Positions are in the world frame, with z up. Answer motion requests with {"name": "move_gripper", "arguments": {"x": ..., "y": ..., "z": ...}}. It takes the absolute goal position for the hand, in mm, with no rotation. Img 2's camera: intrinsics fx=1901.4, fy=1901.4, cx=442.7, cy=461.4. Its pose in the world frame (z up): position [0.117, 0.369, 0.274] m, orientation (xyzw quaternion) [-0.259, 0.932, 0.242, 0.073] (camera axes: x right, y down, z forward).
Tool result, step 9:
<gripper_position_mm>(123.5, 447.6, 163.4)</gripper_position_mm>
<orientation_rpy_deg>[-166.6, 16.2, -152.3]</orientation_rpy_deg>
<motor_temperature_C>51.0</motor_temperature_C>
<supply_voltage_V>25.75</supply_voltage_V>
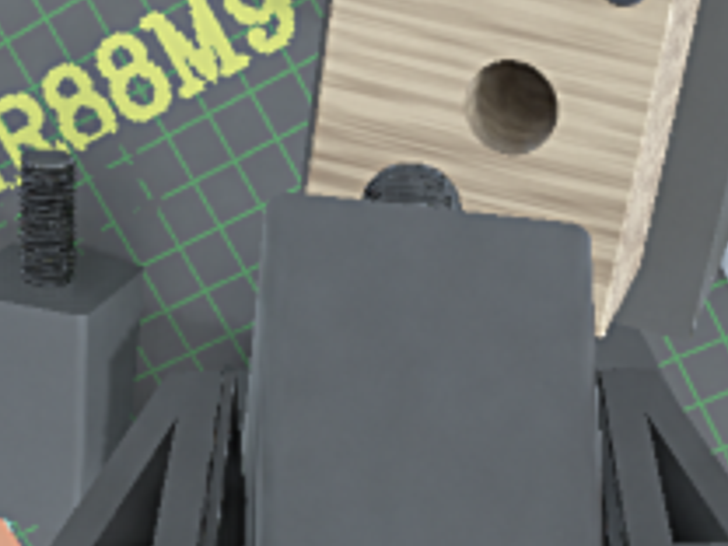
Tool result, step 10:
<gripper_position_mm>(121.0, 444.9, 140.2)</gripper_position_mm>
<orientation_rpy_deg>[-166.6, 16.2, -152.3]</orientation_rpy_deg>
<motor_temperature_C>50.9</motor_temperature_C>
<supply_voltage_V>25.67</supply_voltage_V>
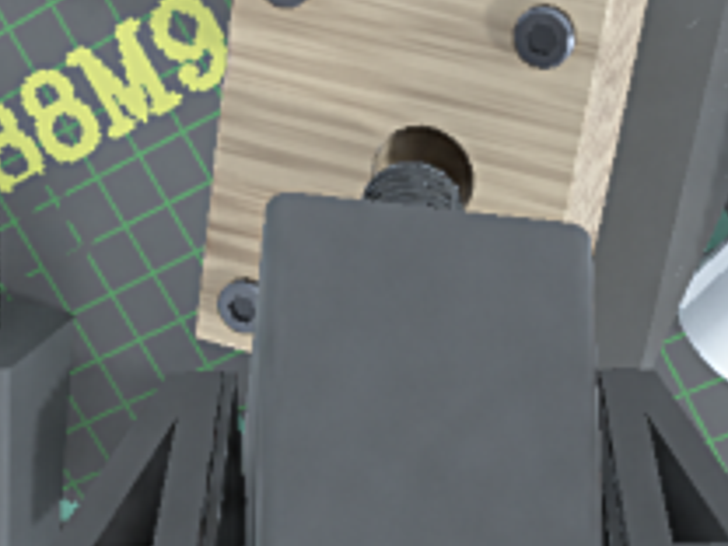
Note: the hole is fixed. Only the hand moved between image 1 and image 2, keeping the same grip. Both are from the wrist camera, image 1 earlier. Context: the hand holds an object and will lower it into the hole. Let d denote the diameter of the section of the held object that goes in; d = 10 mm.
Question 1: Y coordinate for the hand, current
444.9 mm
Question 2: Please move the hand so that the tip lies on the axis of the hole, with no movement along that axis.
{"name": "move_gripper", "arguments": {"x": 121.6, "y": 443.6, "z": 140.2}}
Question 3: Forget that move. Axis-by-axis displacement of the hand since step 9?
(-2.5, -2.7, -23.2)
